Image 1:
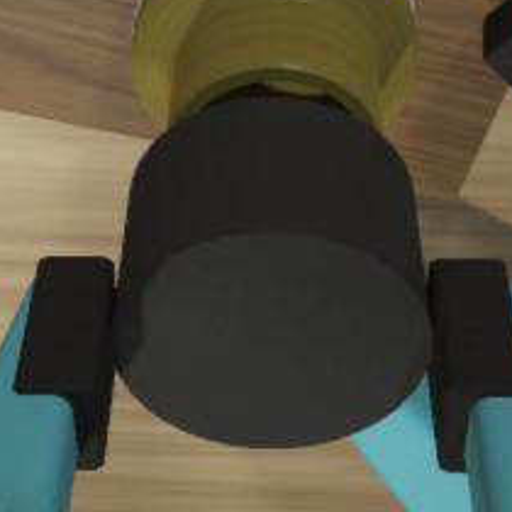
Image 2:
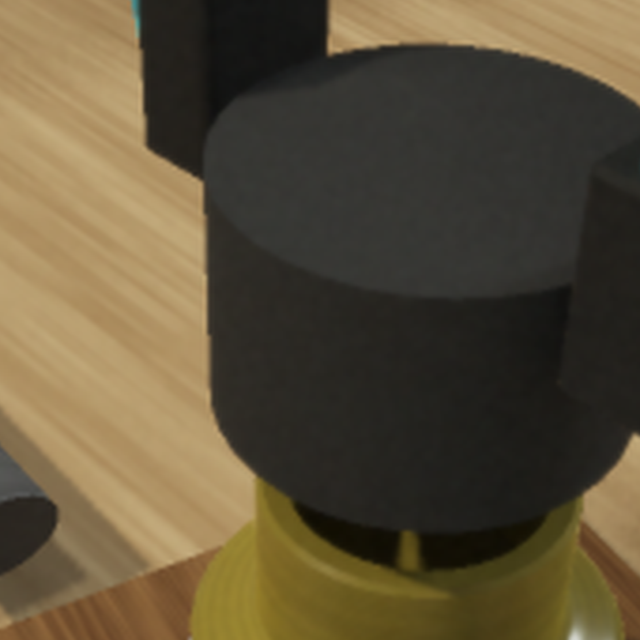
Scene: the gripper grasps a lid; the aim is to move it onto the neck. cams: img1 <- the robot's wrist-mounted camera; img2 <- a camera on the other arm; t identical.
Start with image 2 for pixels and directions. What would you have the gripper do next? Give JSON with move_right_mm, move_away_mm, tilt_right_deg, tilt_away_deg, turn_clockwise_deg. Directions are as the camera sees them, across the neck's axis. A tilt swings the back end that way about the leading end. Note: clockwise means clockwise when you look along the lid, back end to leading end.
{"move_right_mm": 0.4, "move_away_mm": -0.1, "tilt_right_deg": 0, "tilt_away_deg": 0, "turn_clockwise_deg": 0}
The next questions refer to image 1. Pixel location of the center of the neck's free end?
[274, 151]
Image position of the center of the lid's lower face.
[271, 205]
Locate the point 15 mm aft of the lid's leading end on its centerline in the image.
[271, 308]
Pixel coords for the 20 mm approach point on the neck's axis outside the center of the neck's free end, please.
[274, 279]
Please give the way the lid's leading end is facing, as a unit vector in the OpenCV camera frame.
[0.01, -0.54, 0.84]
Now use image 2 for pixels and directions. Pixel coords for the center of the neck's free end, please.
[419, 476]
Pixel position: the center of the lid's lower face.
[422, 389]
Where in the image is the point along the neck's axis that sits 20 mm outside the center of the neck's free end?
[437, 268]
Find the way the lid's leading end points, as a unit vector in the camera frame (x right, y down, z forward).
[0.00, 0.71, 0.70]
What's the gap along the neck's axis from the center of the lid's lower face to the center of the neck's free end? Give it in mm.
9 mm
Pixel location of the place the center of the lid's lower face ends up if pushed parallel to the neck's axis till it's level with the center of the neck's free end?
[414, 475]
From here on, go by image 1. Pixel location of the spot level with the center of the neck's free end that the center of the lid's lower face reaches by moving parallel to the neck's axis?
[271, 152]
